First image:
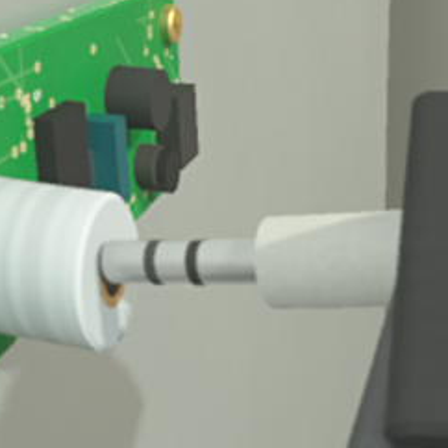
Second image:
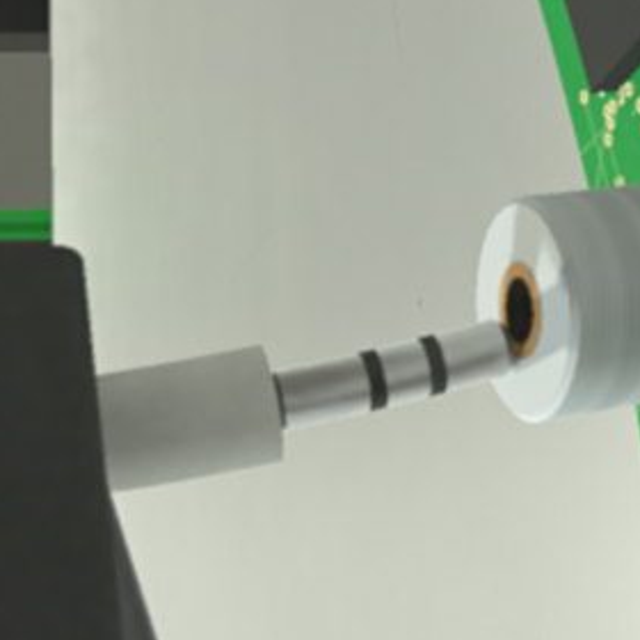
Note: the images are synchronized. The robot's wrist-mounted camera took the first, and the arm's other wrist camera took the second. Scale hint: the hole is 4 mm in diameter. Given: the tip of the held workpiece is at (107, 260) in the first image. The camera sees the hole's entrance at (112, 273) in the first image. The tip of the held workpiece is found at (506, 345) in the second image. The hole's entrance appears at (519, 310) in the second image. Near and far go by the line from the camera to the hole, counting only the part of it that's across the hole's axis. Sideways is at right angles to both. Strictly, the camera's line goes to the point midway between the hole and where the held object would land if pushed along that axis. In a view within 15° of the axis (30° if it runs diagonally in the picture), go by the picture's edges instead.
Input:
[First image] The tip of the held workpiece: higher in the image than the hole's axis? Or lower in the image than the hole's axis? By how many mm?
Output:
Higher, 0.9 mm
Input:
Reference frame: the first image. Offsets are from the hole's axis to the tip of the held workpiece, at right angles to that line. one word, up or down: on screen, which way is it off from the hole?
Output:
up
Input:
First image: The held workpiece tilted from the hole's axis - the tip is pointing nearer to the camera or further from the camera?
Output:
Further
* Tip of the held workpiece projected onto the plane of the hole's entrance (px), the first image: (103, 260)
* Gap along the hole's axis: 0.4 mm
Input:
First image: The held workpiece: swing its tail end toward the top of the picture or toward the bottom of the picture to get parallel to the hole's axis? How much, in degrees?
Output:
Down, 5°
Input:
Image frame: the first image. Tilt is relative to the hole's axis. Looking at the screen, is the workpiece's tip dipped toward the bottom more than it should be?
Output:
Yes
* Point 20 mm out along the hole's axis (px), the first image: (361, 296)
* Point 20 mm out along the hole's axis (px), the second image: (173, 339)
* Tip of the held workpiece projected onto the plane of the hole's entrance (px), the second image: (511, 344)
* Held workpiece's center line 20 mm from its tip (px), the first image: (352, 260)
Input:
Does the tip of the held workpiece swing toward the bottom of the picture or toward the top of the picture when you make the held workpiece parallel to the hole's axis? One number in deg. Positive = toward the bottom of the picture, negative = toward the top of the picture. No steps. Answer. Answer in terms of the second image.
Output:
8
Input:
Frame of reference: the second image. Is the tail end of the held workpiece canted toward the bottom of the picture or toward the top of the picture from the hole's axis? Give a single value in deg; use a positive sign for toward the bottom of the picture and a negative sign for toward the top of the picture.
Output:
8
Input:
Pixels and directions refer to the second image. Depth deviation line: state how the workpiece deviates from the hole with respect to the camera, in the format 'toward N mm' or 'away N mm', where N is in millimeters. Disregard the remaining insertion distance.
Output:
away 1.4 mm
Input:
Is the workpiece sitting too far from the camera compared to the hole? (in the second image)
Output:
Yes
